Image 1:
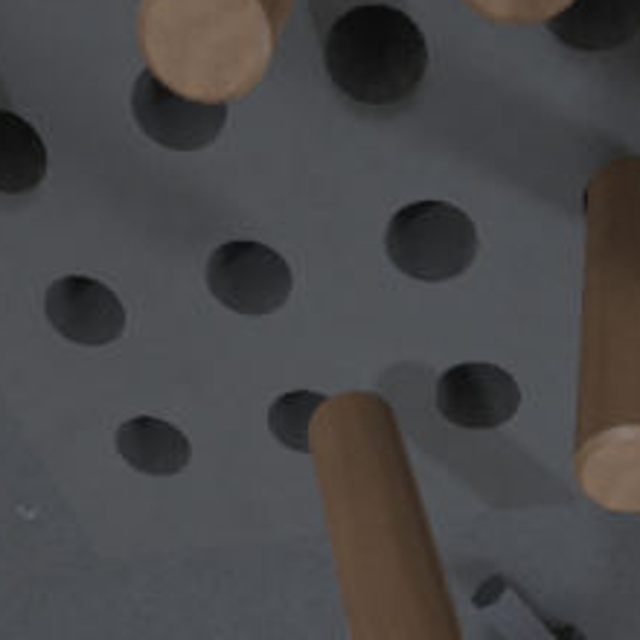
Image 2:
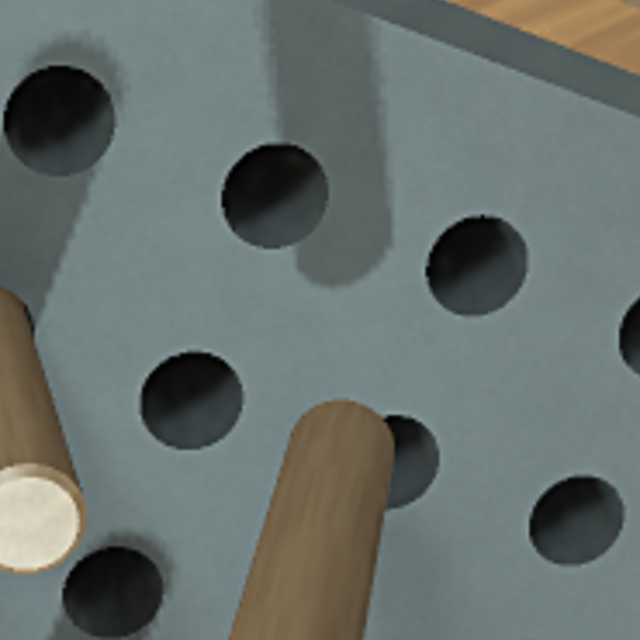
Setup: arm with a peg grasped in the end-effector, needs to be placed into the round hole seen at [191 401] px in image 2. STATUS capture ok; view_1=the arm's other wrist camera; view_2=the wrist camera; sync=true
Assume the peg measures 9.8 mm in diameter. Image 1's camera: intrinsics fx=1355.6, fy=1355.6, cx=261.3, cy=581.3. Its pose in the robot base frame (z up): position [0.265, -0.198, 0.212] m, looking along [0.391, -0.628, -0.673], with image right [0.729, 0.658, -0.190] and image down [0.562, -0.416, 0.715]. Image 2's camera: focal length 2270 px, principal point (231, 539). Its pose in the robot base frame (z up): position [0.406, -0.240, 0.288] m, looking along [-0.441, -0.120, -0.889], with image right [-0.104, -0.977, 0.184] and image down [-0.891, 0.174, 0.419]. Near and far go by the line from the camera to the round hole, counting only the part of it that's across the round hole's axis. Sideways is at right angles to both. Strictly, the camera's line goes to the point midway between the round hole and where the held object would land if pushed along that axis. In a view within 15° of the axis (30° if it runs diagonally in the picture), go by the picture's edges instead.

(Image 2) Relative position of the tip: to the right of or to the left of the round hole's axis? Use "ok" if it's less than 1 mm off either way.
right

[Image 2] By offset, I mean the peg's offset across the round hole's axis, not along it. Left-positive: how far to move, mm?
10.8 mm

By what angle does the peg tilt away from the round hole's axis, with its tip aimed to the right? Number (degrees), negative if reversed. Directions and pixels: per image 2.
14

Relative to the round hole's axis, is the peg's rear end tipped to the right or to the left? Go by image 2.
left

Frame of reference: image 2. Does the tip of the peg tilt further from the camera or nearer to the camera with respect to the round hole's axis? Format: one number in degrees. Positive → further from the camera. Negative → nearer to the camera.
12

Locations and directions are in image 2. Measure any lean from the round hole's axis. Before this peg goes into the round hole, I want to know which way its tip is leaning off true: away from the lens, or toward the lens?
Away from the lens
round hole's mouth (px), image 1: (430, 241)
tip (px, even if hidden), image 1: (351, 426)
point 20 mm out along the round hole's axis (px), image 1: (410, 347)
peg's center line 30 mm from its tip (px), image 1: (396, 600)
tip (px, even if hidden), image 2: (342, 447)
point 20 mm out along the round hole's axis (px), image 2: (227, 479)
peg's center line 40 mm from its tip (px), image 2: (302, 616)
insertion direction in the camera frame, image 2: [-0.18, -0.42, 0.89]
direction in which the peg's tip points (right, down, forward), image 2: [0.12, -0.36, 0.93]
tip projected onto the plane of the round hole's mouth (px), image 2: (291, 362)
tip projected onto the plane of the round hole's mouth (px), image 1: (379, 305)

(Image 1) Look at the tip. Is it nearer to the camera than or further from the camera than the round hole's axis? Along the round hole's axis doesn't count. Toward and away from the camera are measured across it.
further

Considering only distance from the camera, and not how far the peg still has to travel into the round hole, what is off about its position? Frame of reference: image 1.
It is too far from the camera
